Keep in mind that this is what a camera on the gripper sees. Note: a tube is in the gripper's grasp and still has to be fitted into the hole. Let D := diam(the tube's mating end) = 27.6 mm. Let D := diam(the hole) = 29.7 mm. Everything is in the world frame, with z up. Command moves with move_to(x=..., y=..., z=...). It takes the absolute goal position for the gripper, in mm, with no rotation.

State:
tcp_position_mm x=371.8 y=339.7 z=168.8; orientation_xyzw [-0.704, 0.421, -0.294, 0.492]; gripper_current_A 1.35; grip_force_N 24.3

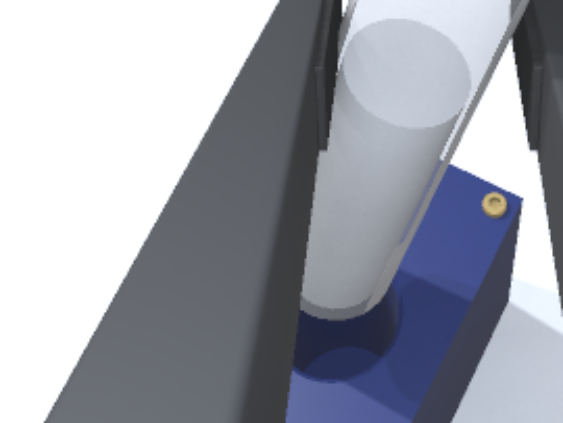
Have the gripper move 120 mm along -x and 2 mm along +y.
move_to(x=251.8, y=341.7, z=168.8)
